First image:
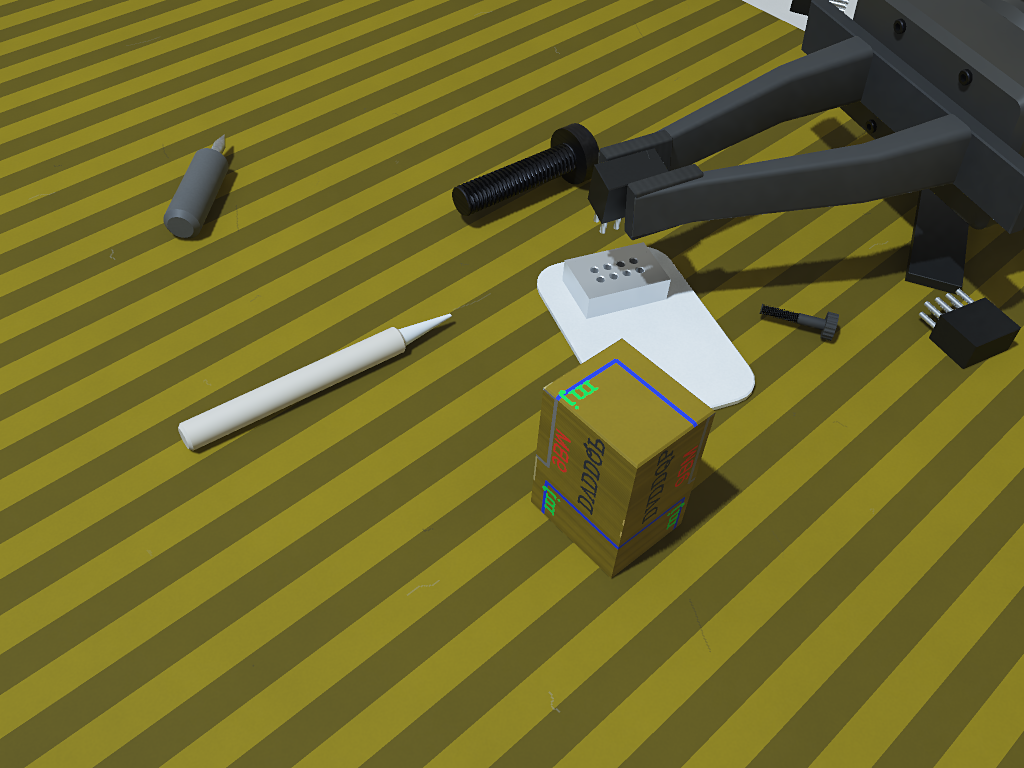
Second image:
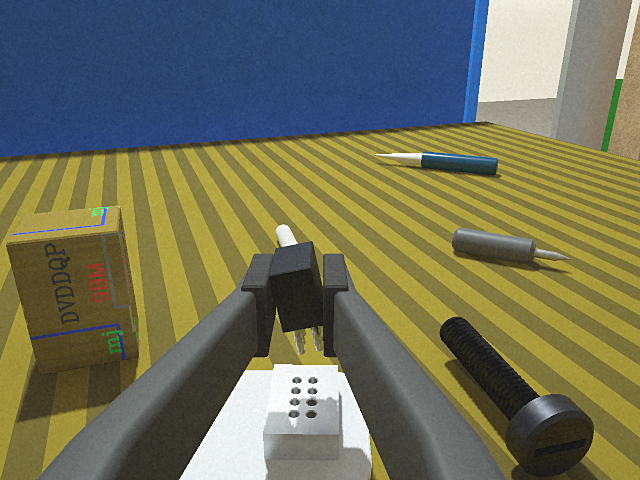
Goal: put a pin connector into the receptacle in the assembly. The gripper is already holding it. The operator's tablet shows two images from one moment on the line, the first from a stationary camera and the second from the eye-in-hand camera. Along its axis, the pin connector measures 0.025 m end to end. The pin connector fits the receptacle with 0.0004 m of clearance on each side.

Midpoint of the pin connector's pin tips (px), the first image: x=619, y=219
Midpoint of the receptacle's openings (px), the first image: x=617, y=269
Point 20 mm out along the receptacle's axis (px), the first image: x=625, y=224
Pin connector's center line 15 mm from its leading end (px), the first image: x=627, y=190
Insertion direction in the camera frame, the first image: [-0.04, 0.67, 0.75]
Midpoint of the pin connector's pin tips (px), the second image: x=311, y=337
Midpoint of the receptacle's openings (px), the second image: x=303, y=396
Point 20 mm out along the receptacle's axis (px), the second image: x=302, y=340
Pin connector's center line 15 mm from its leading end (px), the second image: x=299, y=290
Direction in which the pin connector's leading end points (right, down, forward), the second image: [0.21, 0.93, 0.31]
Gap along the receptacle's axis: 20.6 mm
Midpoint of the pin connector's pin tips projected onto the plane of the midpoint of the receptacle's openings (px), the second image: x=311, y=394
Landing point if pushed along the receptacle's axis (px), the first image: x=612, y=265
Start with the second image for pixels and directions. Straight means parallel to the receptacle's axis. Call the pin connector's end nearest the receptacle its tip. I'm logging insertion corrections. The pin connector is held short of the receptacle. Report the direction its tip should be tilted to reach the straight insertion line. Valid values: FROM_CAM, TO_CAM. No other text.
FROM_CAM
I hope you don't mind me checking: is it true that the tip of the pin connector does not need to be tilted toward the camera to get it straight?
Yes
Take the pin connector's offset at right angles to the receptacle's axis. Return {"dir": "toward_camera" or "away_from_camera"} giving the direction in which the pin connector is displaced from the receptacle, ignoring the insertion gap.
{"dir": "away_from_camera"}
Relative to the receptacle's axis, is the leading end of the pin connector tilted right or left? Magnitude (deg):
12 degrees right
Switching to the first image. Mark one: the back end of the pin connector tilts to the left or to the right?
right
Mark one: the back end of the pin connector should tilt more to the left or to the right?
left
